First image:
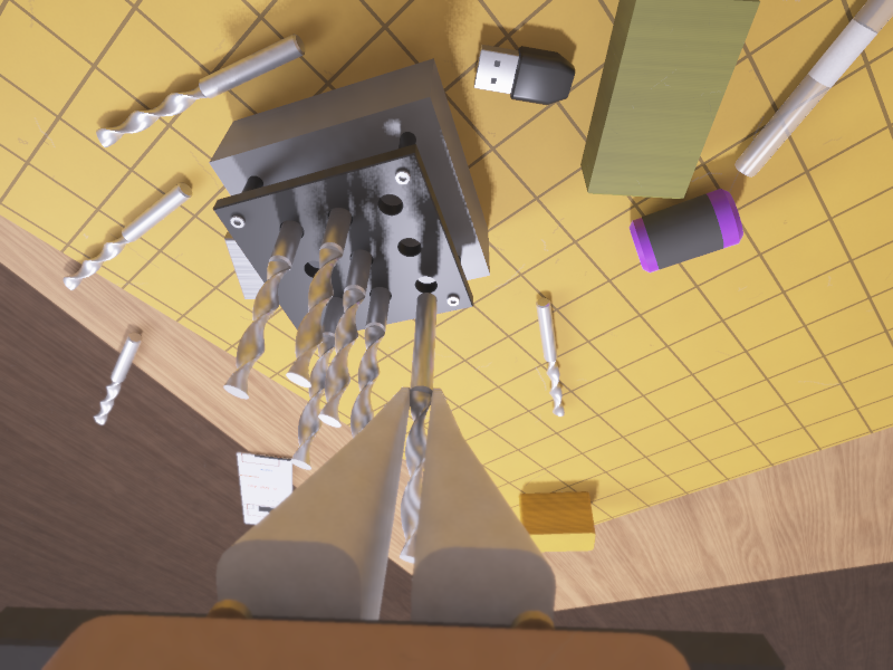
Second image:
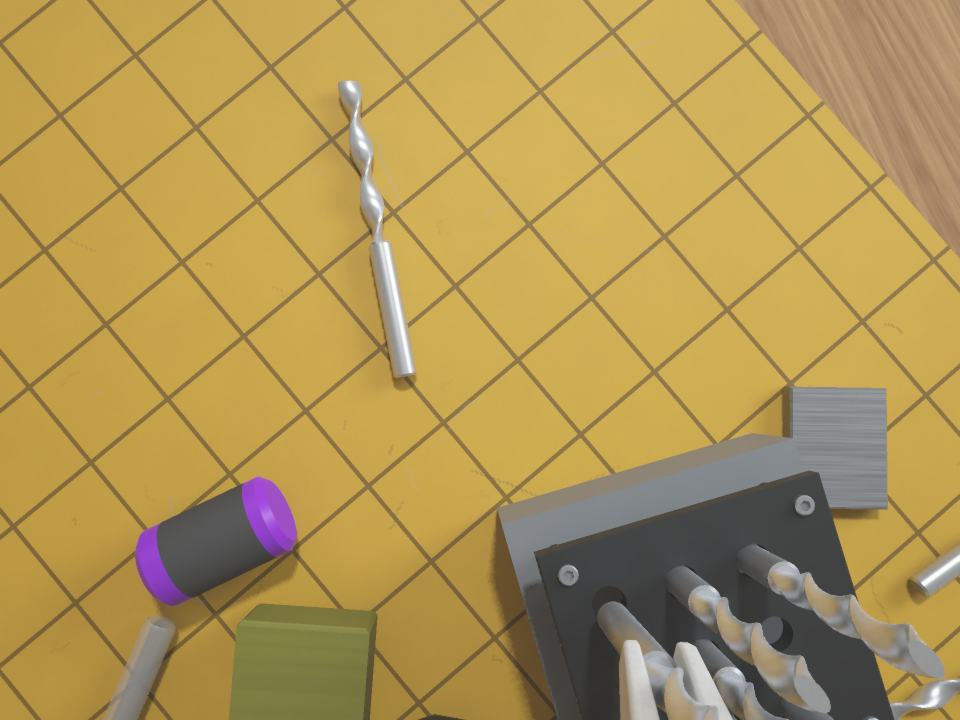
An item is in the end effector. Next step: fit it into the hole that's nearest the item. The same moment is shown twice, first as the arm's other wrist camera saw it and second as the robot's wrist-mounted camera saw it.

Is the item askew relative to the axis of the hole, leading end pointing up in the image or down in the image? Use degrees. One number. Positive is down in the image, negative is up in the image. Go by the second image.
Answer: 3
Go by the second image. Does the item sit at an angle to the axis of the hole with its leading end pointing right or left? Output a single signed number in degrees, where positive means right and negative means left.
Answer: 0
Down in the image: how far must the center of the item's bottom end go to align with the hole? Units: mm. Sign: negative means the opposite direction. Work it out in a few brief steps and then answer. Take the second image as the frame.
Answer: Leading end at x=612, y=617, hole at x=609, y=603
Gap along the axis ≈ 7.2 mm
Pushed straight in, it lands at x=606, y=607
Its miss has a component of 3.6 px down in the image
Scale that way ≈ 4.8 px/mm
Offset = 3.6 / 4.8 = 0.8 mm
Final answer: -0.8
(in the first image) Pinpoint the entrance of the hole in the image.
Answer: x=426, y=285
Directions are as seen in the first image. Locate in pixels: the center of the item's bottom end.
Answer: x=427, y=298
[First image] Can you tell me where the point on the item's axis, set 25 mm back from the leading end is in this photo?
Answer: x=423, y=360
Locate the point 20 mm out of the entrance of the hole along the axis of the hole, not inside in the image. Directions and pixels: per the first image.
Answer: x=422, y=328
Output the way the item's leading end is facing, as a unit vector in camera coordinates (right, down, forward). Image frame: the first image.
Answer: [0.02, -0.75, 0.66]
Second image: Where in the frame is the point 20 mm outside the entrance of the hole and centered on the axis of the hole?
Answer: x=629, y=632
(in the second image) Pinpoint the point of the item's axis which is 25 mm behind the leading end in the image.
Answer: x=640, y=651
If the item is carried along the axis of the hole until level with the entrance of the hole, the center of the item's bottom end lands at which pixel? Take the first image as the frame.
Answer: x=428, y=283
